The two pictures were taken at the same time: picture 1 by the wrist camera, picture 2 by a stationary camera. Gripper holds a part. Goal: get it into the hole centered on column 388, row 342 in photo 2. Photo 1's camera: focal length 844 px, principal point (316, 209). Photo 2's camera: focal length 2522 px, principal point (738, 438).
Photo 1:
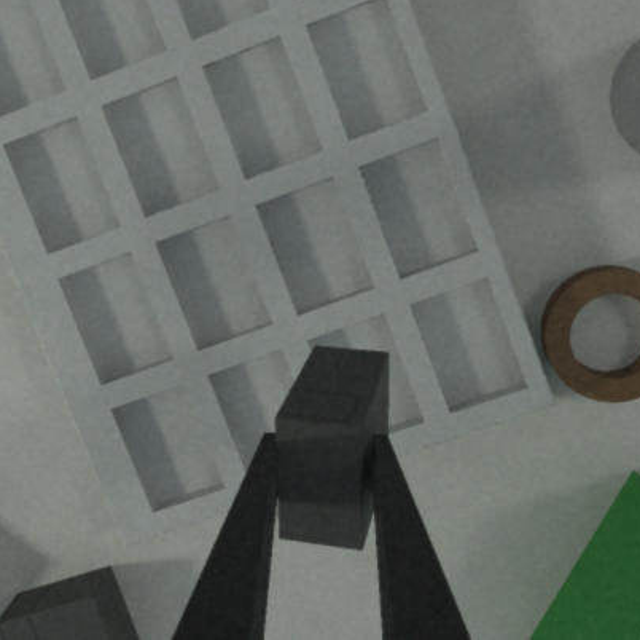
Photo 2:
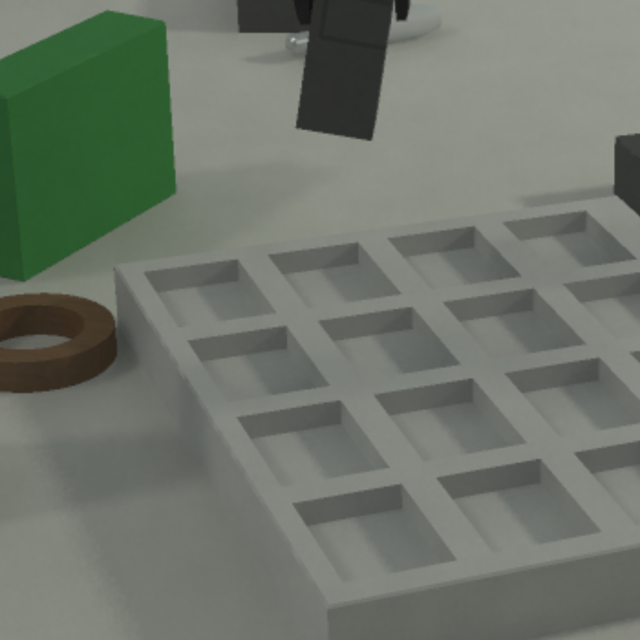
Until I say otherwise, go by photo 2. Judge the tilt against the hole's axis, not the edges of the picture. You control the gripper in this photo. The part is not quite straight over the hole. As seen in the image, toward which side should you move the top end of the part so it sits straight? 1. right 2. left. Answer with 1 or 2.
2

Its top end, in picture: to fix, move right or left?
left

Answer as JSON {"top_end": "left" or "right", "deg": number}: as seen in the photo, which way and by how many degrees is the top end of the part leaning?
{"top_end": "right", "deg": 10}

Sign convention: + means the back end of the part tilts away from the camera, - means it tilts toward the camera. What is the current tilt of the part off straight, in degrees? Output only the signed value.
+9

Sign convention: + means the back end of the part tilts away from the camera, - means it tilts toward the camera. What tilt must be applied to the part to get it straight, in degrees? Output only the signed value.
-9

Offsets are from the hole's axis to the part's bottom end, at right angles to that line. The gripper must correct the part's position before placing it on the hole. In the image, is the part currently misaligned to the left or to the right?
To the left

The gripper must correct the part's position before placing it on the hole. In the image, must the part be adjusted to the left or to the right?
To the right

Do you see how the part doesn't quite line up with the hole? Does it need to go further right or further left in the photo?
It needs to go further right.

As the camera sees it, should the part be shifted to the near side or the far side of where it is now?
the near side
